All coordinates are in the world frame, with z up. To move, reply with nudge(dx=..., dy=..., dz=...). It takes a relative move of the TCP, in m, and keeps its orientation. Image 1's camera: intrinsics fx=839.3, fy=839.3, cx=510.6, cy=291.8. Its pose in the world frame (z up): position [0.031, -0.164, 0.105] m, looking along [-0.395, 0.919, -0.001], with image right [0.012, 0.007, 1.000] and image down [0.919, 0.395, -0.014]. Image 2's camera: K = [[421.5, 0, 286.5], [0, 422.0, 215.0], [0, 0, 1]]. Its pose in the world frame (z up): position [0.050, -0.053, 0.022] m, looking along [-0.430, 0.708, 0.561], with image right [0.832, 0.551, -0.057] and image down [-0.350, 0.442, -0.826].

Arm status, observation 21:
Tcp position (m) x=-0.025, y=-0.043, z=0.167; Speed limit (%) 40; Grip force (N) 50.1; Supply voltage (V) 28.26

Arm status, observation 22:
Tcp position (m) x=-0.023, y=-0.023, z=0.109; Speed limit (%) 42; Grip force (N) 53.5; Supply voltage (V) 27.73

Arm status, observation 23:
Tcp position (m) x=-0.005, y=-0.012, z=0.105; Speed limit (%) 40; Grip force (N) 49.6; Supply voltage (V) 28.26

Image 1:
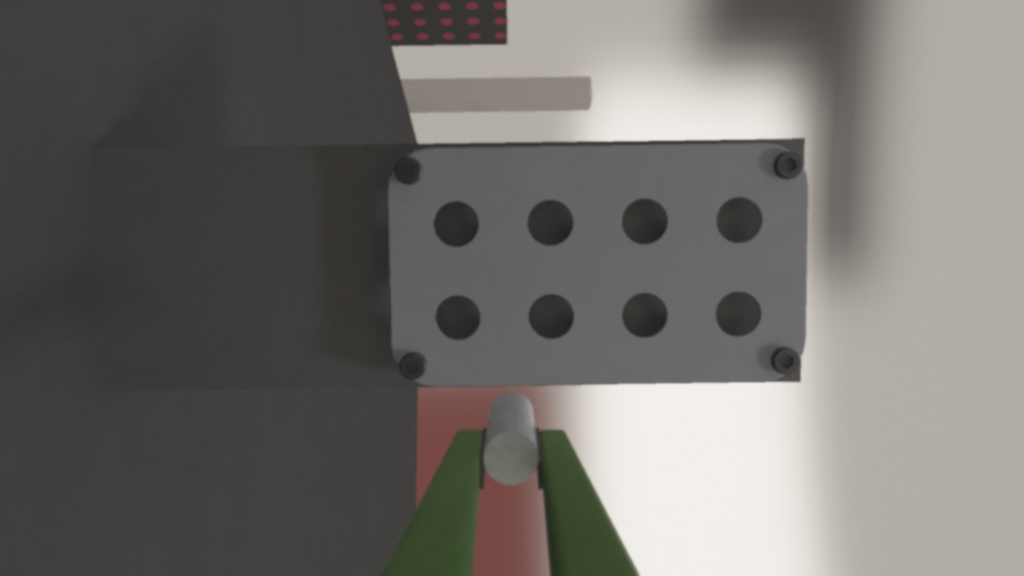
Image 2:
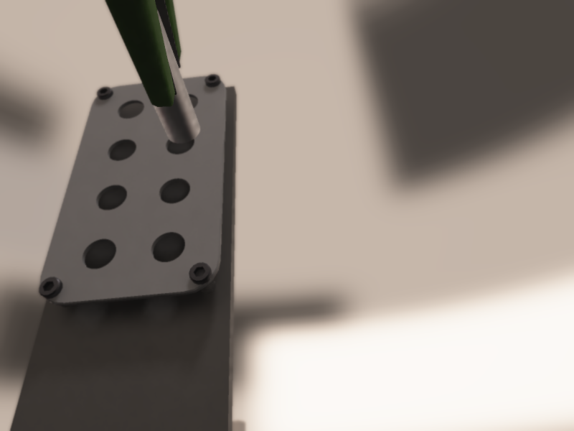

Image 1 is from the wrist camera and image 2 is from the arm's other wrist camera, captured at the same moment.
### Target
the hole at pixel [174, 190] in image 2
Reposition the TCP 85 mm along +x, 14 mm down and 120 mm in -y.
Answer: nudge(dx=0.085, dy=-0.120, dz=-0.014)
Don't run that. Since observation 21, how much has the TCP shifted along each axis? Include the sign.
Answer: x=0.020, y=0.031, z=-0.062
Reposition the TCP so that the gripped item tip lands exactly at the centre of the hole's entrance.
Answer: nudge(dx=-0.031, dy=0.025, dz=0.010)
